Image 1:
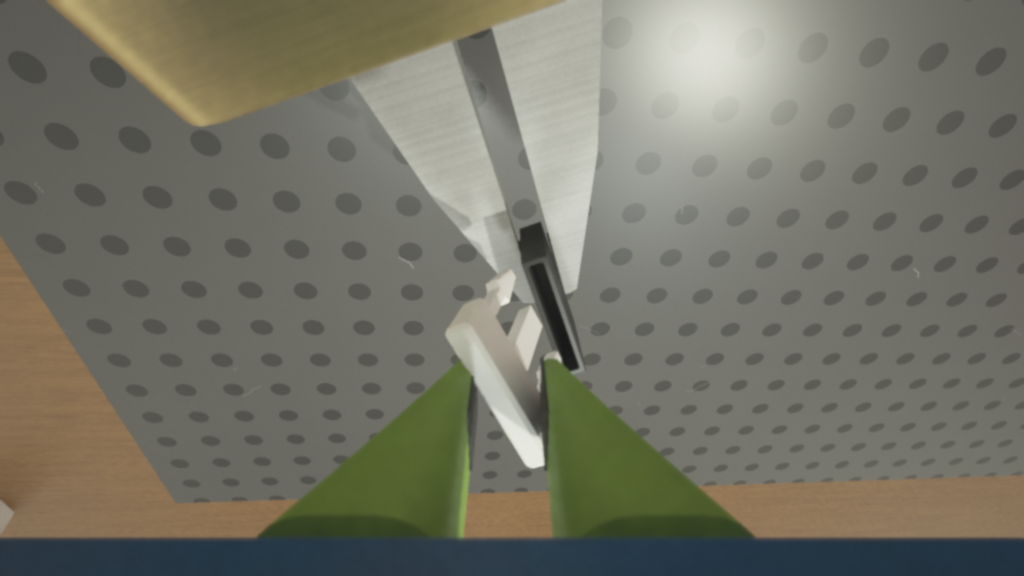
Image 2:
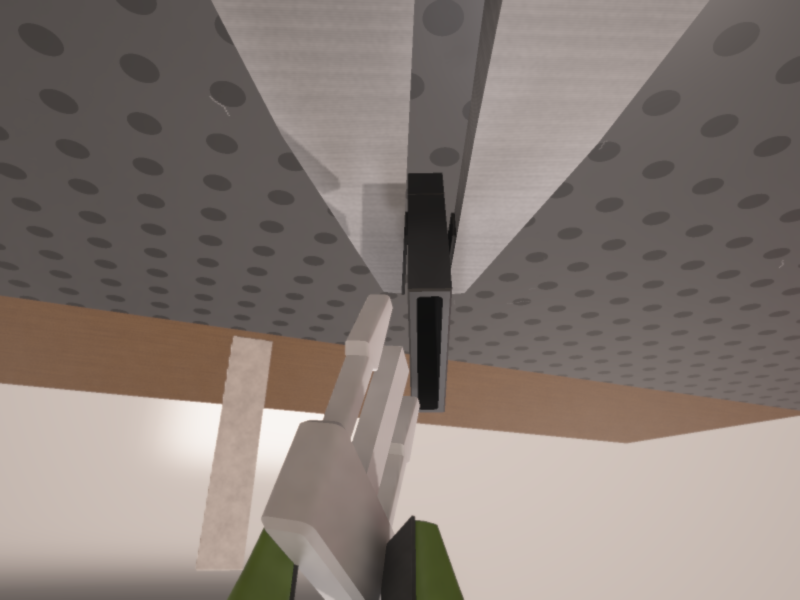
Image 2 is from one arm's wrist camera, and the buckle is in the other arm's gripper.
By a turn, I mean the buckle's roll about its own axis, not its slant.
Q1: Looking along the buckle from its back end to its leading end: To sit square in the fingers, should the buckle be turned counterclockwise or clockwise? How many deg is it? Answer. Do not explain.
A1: 28.8 deg clockwise
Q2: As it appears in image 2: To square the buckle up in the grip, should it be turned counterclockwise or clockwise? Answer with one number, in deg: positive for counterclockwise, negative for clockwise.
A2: -28.8
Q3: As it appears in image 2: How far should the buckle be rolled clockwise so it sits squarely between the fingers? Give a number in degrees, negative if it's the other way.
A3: +28.8
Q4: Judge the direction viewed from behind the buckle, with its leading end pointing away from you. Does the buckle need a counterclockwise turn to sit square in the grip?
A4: No
